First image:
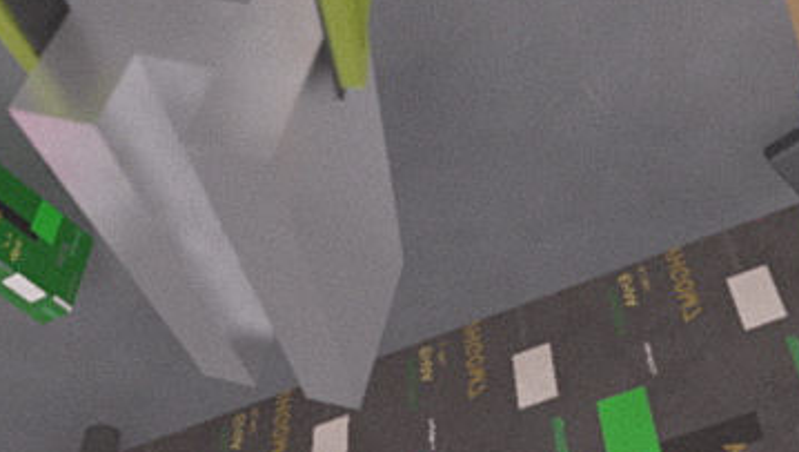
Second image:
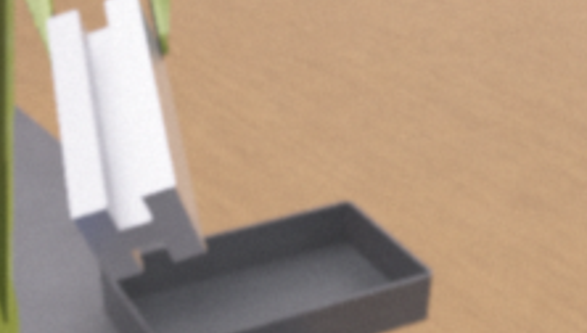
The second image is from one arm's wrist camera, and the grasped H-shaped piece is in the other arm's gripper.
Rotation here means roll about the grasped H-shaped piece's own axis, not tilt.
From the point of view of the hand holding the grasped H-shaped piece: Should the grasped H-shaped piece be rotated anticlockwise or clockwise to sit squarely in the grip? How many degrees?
anticlockwise, 11.6 degrees

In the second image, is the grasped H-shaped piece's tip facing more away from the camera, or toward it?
toward

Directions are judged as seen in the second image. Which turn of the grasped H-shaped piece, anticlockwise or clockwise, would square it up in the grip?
clockwise
